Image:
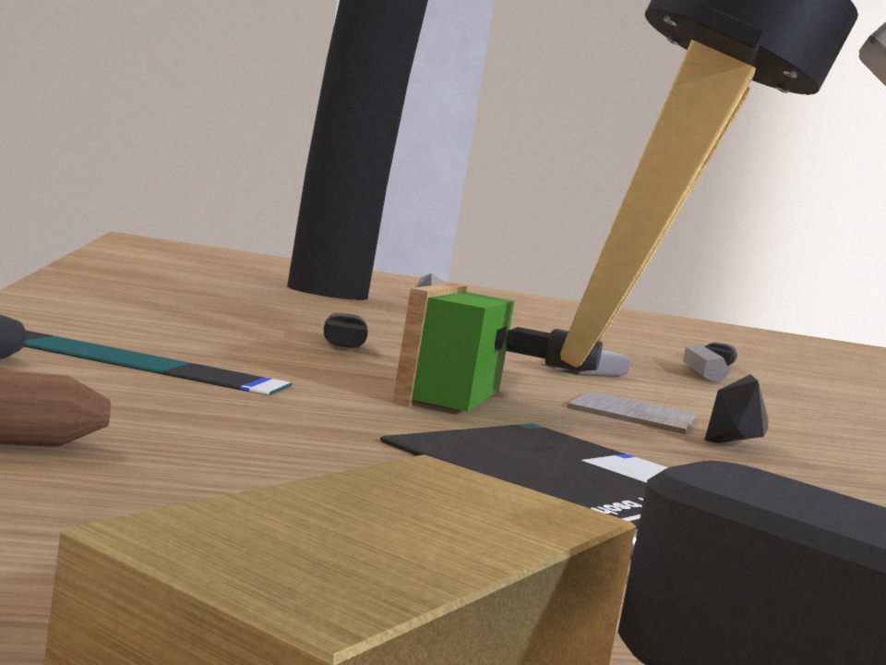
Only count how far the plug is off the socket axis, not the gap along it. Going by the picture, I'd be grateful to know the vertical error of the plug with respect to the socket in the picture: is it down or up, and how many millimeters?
Up, 1.1 mm
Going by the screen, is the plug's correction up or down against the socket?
The correction is down on the screen.
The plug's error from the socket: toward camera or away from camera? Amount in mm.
Away from camera, 8.7 mm.
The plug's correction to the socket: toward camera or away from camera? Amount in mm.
Toward camera, 8.7 mm.
